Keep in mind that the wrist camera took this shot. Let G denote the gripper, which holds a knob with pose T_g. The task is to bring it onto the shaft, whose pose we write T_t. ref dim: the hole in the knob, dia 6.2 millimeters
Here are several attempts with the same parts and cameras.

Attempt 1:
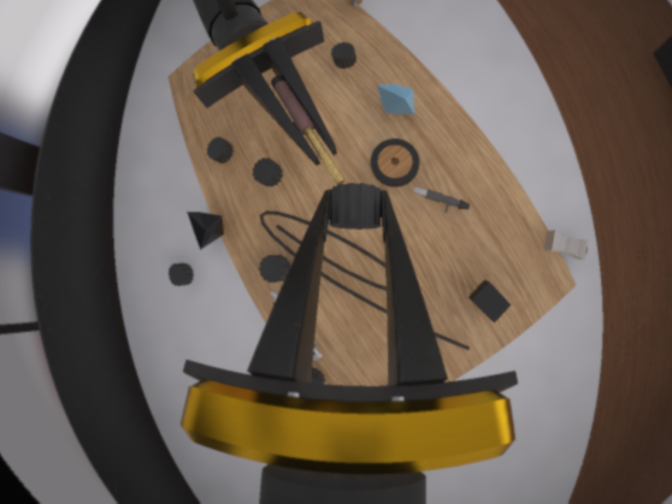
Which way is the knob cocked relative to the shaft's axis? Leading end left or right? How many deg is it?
Right, 32°
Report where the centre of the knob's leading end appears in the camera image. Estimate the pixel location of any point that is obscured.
(356, 190)
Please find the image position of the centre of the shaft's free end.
(340, 182)
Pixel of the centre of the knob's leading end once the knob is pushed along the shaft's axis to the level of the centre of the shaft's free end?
(348, 178)

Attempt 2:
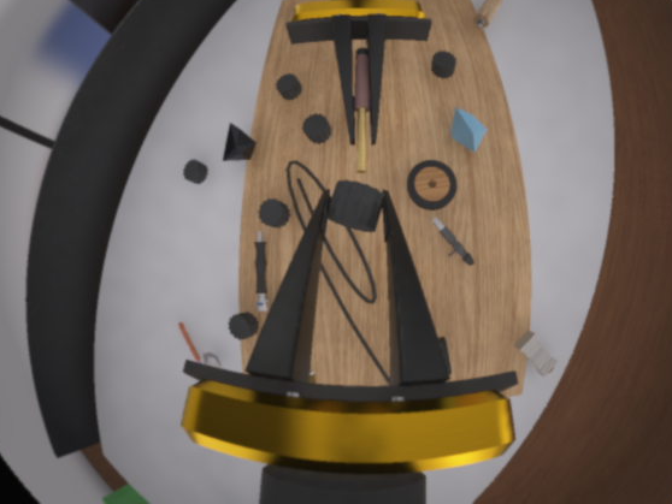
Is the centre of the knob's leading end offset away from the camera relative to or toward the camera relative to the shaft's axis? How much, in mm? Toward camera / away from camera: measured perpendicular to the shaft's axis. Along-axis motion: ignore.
Away, 3.6 mm
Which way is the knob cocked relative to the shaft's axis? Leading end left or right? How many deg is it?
Right, 16°
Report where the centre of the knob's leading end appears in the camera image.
(360, 190)
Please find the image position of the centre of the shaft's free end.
(360, 171)
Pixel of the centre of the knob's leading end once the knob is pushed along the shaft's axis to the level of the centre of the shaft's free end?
(360, 173)

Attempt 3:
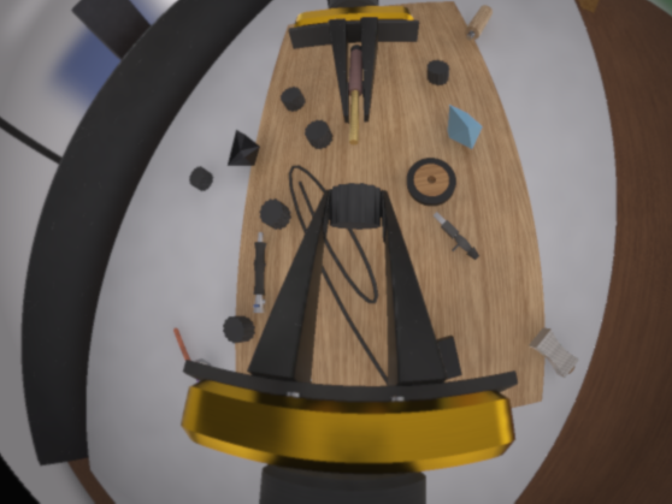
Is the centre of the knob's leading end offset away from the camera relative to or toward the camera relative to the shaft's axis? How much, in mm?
Away, 8.6 mm
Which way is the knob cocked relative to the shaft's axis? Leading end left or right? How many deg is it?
0°
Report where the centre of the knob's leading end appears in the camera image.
(356, 190)
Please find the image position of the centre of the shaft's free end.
(353, 142)
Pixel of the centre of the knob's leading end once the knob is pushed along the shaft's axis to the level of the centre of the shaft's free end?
(356, 149)

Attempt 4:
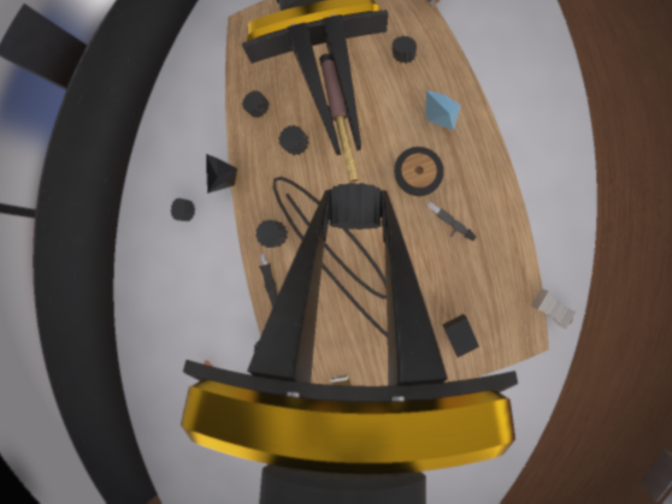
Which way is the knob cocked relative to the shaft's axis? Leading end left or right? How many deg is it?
Right, 13°
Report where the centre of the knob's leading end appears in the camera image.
(356, 190)
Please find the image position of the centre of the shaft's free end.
(353, 180)
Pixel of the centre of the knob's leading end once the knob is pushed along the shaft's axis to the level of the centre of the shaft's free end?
(354, 181)

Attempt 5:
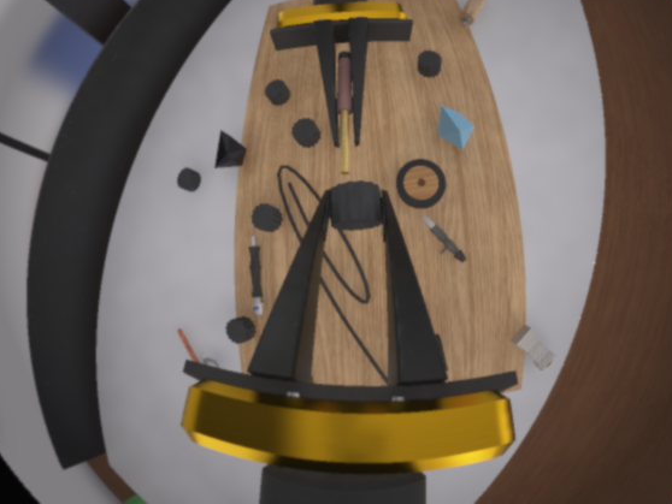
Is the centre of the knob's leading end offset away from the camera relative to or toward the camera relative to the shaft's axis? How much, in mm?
Away, 0.4 mm
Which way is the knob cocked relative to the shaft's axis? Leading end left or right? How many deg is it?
Left, 3°
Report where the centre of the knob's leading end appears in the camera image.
(354, 189)
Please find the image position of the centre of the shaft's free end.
(344, 173)
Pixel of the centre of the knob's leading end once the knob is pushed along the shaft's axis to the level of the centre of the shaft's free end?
(354, 173)

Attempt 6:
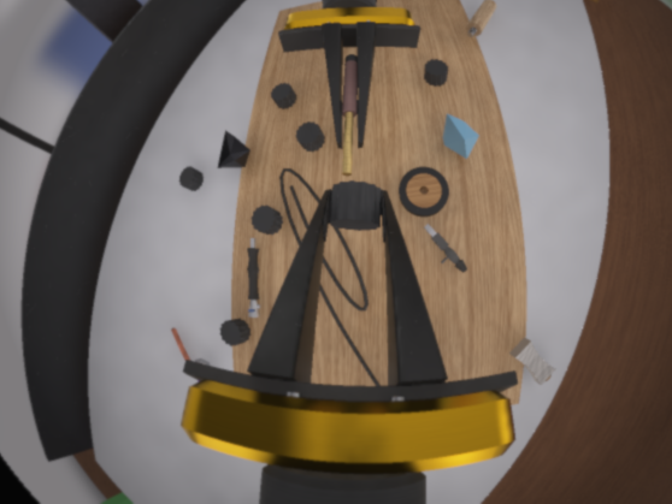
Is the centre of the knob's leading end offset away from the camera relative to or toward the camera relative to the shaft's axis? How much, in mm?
Away, 2.3 mm
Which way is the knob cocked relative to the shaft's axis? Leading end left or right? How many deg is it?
Right, 3°
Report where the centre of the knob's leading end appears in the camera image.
(356, 189)
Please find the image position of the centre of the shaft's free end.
(346, 174)
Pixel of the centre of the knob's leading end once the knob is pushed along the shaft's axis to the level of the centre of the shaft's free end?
(357, 175)

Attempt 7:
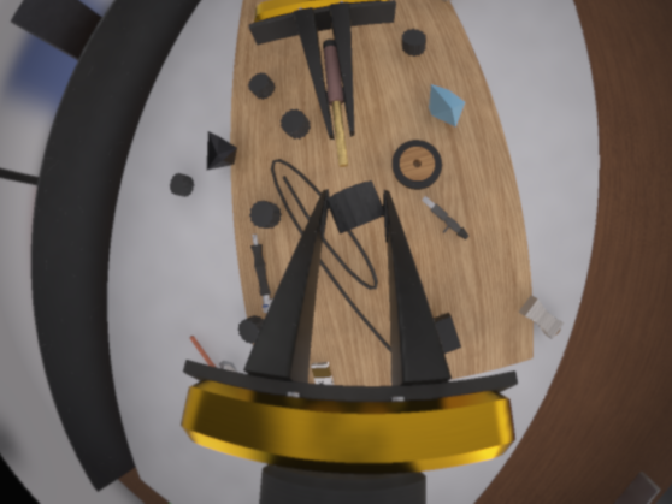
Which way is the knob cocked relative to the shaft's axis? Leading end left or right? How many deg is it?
Left, 15°
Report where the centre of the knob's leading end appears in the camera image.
(349, 191)
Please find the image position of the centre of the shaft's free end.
(343, 165)
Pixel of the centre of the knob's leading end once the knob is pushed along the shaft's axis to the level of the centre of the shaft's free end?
(346, 167)

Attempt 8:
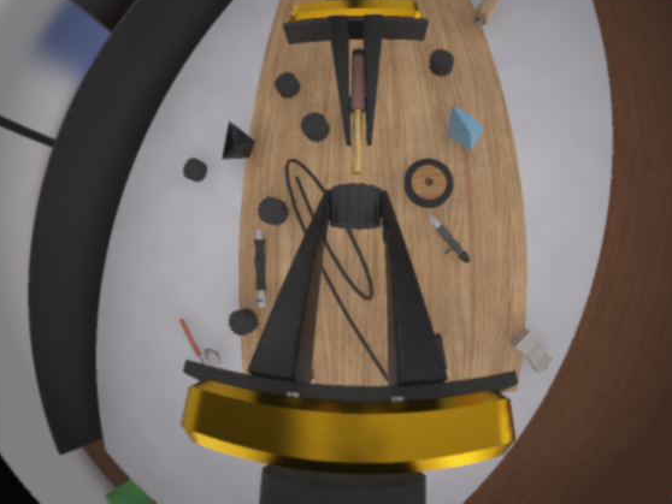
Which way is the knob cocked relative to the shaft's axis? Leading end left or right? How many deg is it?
0°
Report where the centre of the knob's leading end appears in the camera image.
(356, 190)
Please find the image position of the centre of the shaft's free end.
(356, 172)
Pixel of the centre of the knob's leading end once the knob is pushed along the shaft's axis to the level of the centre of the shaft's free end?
(356, 172)
